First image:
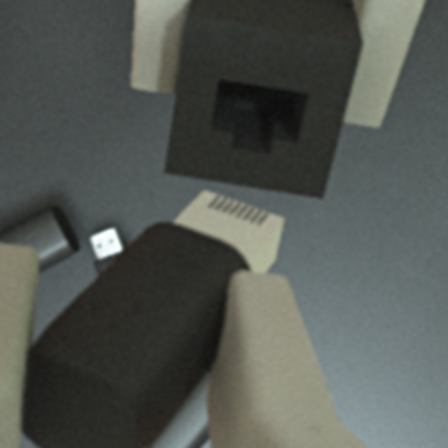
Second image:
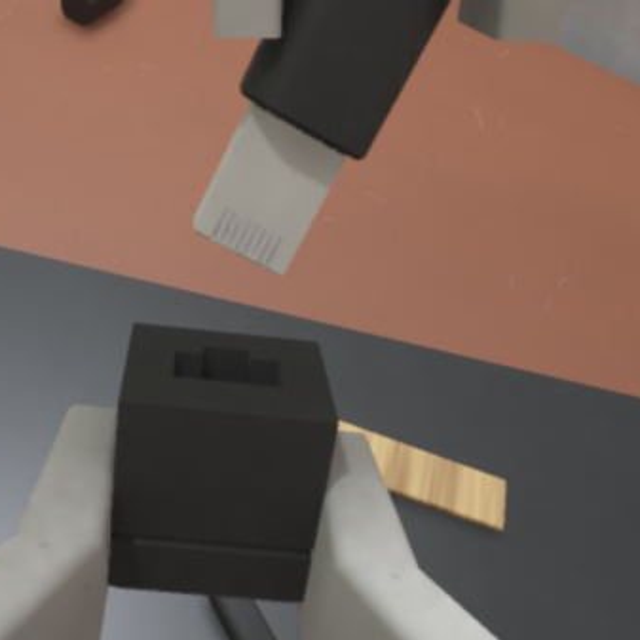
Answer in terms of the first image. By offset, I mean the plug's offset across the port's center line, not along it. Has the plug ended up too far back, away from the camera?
Yes

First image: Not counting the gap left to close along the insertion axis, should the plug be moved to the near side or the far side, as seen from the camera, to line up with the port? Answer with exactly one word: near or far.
near

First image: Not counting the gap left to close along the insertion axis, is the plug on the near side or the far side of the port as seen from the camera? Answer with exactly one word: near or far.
far

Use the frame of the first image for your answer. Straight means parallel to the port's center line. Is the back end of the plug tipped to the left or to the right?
left

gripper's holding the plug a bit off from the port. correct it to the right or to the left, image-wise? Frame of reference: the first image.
to the right

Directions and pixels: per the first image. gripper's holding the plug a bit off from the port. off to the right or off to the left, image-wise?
to the left

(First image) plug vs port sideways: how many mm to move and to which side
2.0 mm, right
